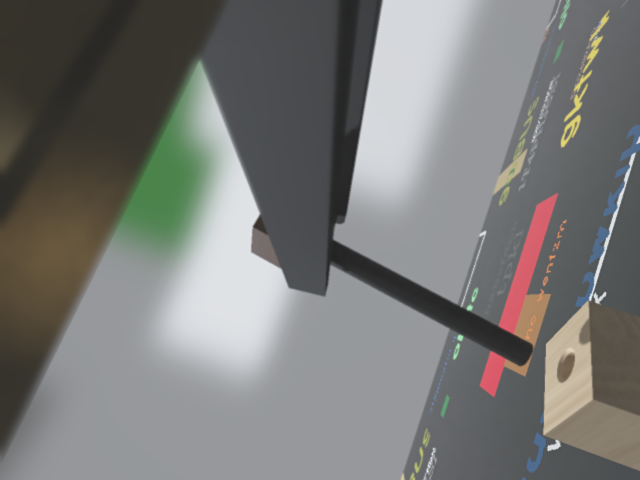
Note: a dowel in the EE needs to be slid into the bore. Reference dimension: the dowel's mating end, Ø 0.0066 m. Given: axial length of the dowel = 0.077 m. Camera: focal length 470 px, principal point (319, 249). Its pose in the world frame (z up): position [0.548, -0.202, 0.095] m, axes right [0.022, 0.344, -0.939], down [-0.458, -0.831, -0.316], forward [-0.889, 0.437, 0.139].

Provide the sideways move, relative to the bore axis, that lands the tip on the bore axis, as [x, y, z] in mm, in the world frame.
[3.0, -0.2, 0.0]
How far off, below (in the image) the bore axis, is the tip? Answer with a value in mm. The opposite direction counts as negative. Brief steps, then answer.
Tip at (527, 355), bore at (565, 365)
Gap along the axis ≈ 8.2 mm
Pushed straight in, it lands at (559, 367)
Its miss has a component of 3.8 px toward the bottom of the picture
Scale that way ≈ 4.05 px/mm
Offset = 3.8 / 4.05 = 0.9 mm
Final answer: 0.9
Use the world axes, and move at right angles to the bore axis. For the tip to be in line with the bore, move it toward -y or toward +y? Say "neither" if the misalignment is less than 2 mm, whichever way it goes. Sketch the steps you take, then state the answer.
Move toward the bottom of the picture ≈ -0.9 mm, along [-0.38, -0.92, 0.00]
Move away from the viewer ≈ -2.9 mm, along [-0.92, 0.38, 0.00]
y: -0.9 × -0.92 + -2.9 × 0.38 = -0.3 mm
Final answer: neither
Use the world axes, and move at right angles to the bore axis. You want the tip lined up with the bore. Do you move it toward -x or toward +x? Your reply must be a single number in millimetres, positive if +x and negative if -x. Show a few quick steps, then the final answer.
Move toward the bottom of the picture ≈ -0.9 mm, along [-0.38, -0.92, 0.00]
Move away from the viewer ≈ -2.9 mm, along [-0.92, 0.38, 0.00]
x: -0.9 × -0.38 + -2.9 × -0.92 = 3.0 mm
Final answer: 3.0
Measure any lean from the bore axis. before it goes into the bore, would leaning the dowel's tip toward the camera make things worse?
yes
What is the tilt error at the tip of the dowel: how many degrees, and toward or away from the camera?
3° toward the camera
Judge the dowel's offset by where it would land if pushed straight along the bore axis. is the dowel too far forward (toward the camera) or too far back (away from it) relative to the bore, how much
too far back, 2.9 mm
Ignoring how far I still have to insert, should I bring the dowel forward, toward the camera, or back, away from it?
I should bring it forward.
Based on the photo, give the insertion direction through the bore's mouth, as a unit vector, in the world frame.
[0.00, 0.00, -1.00]
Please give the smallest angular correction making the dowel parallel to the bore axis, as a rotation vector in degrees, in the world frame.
[10, -1, 0]
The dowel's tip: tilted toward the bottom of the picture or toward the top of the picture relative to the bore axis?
down
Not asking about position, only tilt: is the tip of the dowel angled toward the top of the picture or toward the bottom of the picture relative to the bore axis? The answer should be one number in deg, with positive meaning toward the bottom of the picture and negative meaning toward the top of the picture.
9
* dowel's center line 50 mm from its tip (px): (353, 263)
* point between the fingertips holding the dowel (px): (319, 251)
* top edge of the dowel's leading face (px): (532, 345)
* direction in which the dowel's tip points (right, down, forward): [0.87, 0.46, -0.19]
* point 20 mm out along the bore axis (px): (484, 337)
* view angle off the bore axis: 68°
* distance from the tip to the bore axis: 3.0 mm
